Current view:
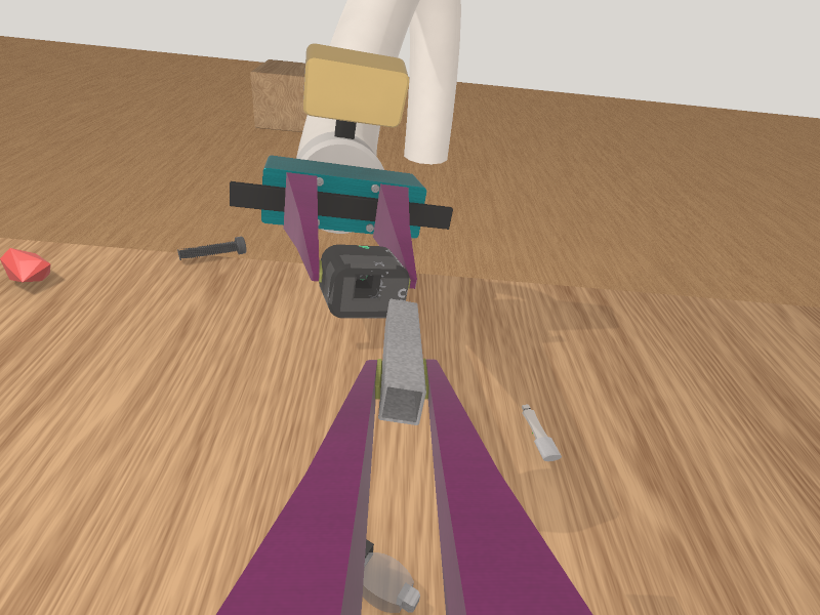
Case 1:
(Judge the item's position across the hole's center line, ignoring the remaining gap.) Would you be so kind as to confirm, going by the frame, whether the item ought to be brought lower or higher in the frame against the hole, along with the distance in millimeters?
Lower, 2.7 mm
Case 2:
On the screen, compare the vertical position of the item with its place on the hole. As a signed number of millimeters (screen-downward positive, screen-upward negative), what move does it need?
+2.7 mm
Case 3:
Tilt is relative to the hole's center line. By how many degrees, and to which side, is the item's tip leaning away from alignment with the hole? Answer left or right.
18 degrees, right
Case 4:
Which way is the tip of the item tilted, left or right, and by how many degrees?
Right, 18 degrees
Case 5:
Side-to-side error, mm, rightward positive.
4.4 mm
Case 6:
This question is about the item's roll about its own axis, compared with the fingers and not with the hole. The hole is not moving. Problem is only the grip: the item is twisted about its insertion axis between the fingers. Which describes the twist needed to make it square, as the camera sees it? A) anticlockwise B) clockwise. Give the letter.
A
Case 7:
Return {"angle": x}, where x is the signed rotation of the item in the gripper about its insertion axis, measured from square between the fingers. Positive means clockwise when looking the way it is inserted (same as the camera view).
{"angle": 10}
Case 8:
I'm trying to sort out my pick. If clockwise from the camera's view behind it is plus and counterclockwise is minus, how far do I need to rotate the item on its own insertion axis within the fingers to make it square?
-10°
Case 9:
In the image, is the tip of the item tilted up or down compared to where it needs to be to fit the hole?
down
